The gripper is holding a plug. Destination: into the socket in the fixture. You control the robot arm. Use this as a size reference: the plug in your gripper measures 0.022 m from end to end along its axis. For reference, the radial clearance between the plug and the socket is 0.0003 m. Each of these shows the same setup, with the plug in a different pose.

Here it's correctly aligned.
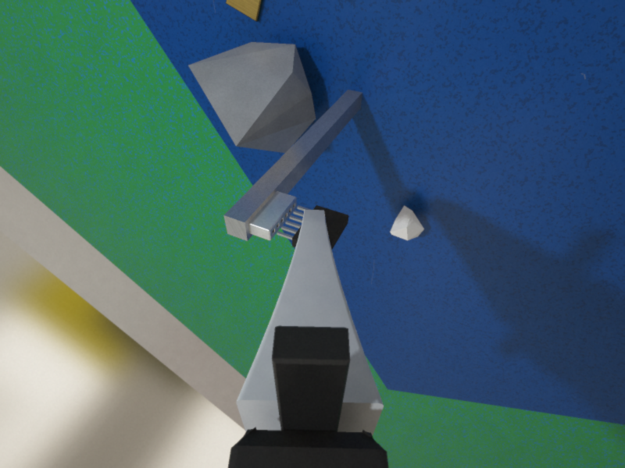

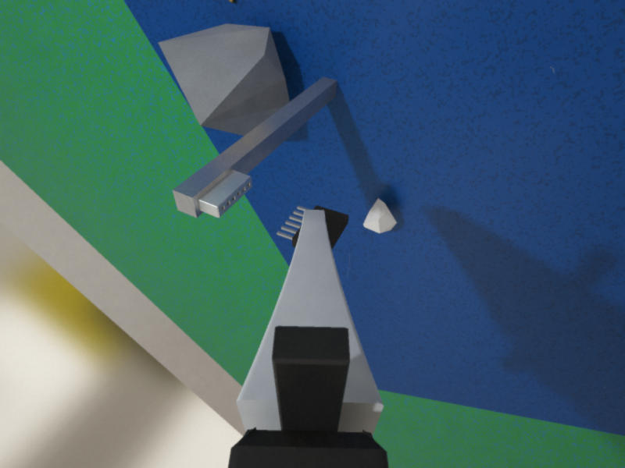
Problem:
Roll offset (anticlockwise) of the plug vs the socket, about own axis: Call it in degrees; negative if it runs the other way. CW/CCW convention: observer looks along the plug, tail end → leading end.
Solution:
0.9
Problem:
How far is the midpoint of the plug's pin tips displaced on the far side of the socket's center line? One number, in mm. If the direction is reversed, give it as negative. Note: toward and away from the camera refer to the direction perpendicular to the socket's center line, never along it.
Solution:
8.8
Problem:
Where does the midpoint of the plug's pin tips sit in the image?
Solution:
[288, 219]
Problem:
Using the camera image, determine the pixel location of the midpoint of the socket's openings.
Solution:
[236, 196]
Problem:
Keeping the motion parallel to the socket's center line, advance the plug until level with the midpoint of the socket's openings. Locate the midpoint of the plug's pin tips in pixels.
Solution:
[245, 203]
